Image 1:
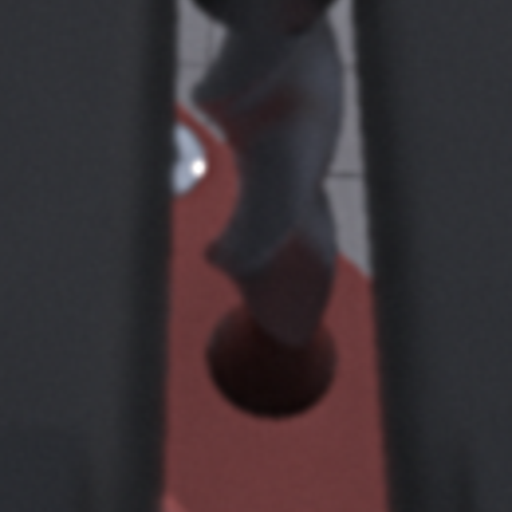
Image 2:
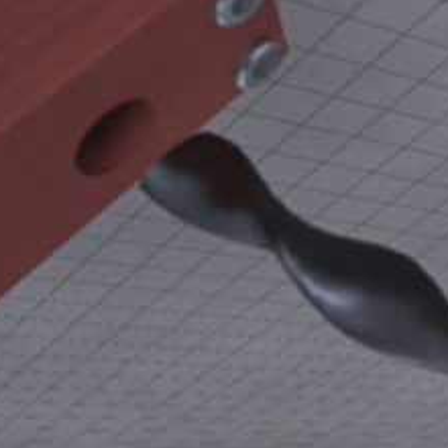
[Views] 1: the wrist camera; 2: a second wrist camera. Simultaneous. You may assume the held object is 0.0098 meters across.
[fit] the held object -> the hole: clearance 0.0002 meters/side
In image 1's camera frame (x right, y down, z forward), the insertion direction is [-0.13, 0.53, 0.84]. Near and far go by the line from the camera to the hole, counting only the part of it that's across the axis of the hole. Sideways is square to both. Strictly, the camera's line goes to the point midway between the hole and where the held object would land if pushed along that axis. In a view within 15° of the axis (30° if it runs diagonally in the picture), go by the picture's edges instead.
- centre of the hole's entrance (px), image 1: x=272, y=357
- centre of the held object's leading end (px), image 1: x=271, y=293
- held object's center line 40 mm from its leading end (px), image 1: x=265, y=37
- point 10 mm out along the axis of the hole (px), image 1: x=286, y=304
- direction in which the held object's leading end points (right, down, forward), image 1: [-0.01, 0.51, 0.86]
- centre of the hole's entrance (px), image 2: x=117, y=137
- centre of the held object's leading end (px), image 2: x=176, y=160
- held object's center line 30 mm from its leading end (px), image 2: x=392, y=305
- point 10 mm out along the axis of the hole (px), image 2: x=182, y=192
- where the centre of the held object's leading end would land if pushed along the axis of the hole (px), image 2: x=138, y=129
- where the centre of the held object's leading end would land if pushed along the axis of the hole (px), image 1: x=262, y=324

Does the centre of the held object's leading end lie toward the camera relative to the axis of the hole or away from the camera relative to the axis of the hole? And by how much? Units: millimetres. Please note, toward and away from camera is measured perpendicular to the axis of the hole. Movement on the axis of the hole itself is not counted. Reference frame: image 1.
away, 2.4 mm

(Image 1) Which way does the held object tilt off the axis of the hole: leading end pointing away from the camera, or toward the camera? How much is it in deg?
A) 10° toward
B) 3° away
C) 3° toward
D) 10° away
B

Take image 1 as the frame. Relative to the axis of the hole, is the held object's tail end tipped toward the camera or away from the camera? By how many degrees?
toward, 3°

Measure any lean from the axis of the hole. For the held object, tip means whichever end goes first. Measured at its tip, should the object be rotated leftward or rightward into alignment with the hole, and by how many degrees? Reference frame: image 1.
Leftward, 6°

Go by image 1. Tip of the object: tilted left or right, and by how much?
Right by 6°

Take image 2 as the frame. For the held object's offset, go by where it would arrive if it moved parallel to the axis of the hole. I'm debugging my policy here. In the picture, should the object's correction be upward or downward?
Downward

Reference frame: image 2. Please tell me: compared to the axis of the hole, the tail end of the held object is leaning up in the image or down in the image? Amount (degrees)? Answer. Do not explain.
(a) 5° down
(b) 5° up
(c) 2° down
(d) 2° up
b

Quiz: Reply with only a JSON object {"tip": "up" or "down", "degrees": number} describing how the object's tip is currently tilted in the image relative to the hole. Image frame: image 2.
{"tip": "down", "degrees": 5}
